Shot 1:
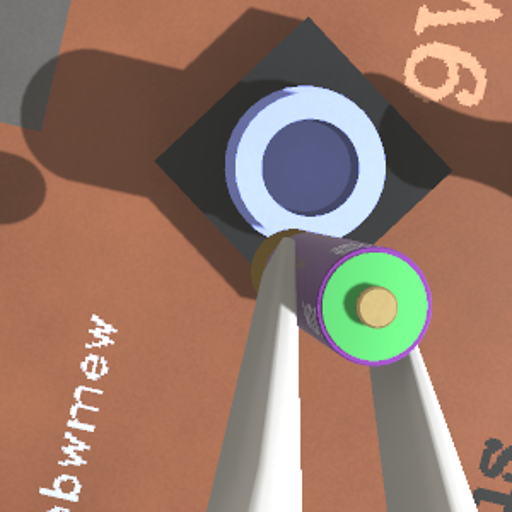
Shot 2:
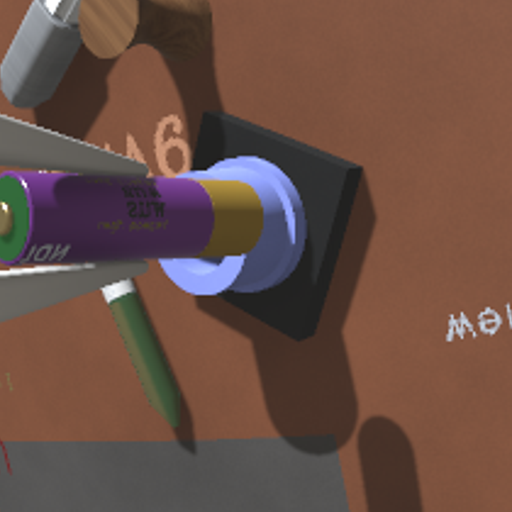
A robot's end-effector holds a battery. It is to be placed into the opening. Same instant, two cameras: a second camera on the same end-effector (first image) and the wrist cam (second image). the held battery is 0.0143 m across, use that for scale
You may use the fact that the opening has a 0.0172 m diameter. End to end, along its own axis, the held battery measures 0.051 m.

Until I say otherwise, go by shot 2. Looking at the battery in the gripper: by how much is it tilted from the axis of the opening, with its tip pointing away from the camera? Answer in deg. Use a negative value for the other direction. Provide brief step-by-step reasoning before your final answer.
Tip at (237, 218)
30 mm back along its center line: (111, 218)
If it were straight, that would be at (123, 239)
The difference has a component of 9.5 px further from the camera
At about 4.15 px/mm, that's 9.5 / 4.15 = 2.3 mm
Its tail end leans asin(2.3 / 30) = 4° that way, so its tip points nearer to the camera
Answer: -4

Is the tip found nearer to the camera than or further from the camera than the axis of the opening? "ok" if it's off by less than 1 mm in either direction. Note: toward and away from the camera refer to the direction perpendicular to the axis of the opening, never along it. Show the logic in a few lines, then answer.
Tip at (237, 218), opening at (196, 234)
Gap along the axis ≈ 7.5 mm
Pushed straight in, it lands at (260, 214)
Its miss has a component of 66.4 px nearer to the camera
Scale that way ≈ 3.79 px/mm
Offset = 66.4 / 3.79 = 17.5 mm
Answer: nearer

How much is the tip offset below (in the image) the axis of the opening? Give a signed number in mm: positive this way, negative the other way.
-1.6

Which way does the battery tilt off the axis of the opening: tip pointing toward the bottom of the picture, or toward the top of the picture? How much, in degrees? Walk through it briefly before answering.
Tip at (237, 218)
30 mm back along its center line: (111, 218)
If it were straight, that would be at (123, 239)
The difference has a component of 22.7 px toward the top of the picture
At about 6.1 px/mm, that's 22.7 / 6.1 = 3.7 mm
Its tail end leans asin(3.7 / 30) = 7° that way, so its tip points toward the bottom of the picture
Answer: 7 degrees down
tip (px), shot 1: (292, 271)
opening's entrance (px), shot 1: (310, 167)
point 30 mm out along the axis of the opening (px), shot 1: (325, 171)
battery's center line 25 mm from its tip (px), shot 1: (326, 285)
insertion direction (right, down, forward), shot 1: [0.00, -0.02, 1.00]
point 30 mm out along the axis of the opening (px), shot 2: (90, 254)
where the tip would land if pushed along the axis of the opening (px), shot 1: (290, 265)

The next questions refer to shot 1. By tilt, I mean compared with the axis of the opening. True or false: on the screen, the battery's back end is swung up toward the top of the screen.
True

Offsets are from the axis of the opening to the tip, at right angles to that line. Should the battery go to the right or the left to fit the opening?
It should go to the right.
